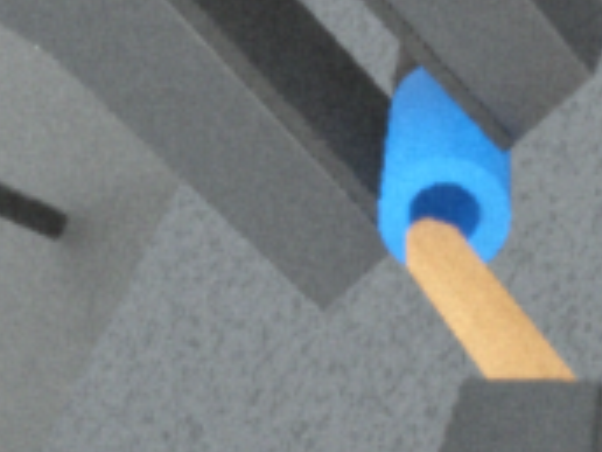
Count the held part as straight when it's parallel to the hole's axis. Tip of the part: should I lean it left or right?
Right.
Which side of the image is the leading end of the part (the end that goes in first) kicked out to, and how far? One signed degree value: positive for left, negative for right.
19°
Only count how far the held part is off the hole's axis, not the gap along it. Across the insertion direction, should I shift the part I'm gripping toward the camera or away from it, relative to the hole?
I should shift it toward the camera.
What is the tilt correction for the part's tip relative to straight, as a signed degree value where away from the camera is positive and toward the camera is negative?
-5°
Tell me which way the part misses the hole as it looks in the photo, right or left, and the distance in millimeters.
Left, 1 millimeter
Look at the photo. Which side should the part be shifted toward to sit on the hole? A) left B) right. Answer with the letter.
B
